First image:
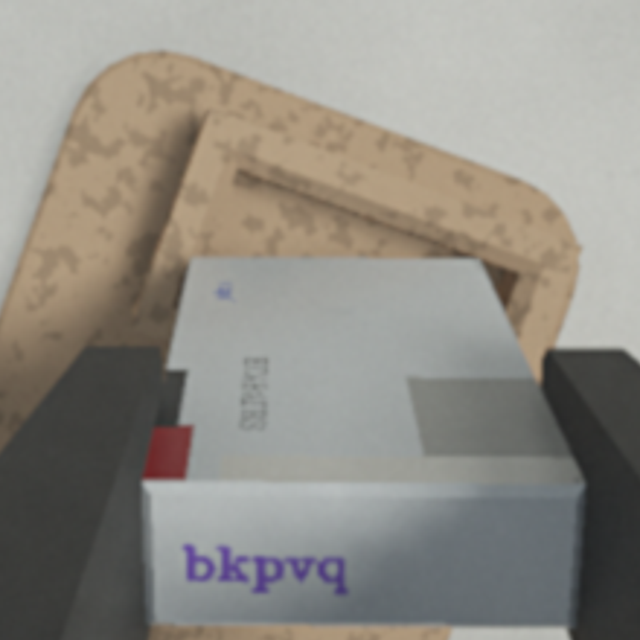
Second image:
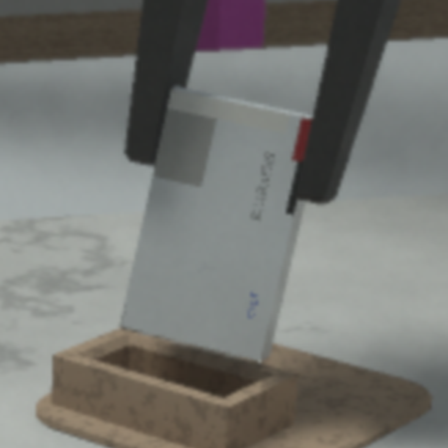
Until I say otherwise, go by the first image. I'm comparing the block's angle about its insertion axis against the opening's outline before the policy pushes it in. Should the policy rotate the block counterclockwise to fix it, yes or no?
No.
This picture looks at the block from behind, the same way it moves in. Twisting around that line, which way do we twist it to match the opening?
Clockwise.
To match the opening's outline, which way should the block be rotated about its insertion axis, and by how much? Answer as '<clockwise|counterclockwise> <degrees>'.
clockwise 21.0
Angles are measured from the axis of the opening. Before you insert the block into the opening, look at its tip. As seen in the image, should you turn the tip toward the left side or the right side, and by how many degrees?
The left side, 6.6 degrees
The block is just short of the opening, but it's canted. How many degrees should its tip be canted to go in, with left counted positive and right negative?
+6.6°
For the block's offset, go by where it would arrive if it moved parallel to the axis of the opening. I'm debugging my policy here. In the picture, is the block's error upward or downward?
Downward
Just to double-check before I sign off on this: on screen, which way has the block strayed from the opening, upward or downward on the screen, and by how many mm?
Downward, 1.9 mm
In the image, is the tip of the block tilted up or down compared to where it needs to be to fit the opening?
up
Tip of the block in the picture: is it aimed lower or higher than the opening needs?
higher
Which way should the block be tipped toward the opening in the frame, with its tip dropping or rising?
dropping
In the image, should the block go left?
No
